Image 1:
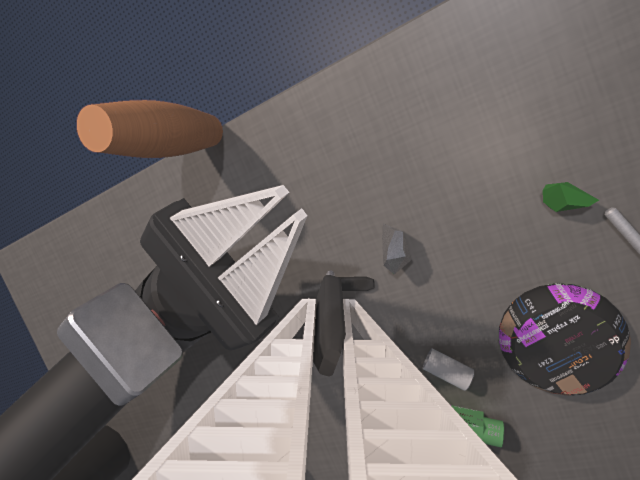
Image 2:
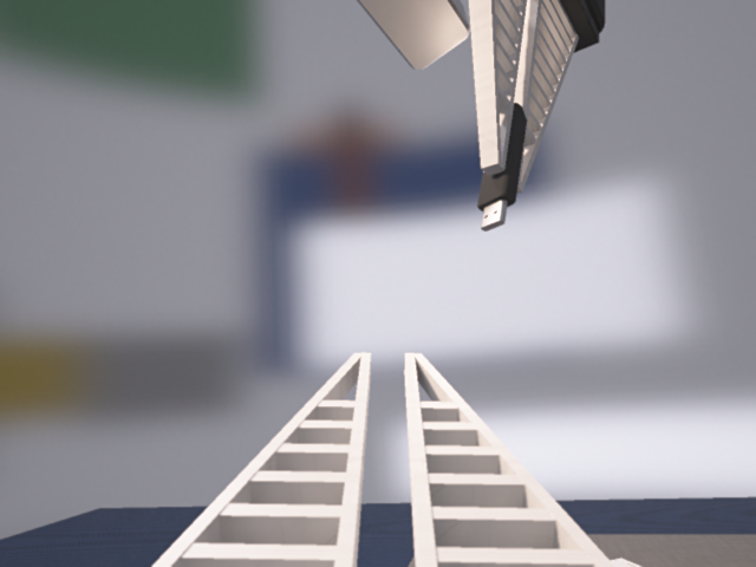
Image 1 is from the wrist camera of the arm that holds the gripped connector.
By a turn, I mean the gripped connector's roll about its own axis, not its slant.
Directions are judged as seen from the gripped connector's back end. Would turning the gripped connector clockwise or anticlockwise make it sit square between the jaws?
anticlockwise
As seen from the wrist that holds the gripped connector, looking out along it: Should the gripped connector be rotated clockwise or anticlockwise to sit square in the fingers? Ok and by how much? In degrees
anticlockwise, 17°
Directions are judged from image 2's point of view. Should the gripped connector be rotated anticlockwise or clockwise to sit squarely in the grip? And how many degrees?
clockwise, 17°
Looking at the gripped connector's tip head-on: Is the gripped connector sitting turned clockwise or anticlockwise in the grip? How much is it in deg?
anticlockwise, 17°
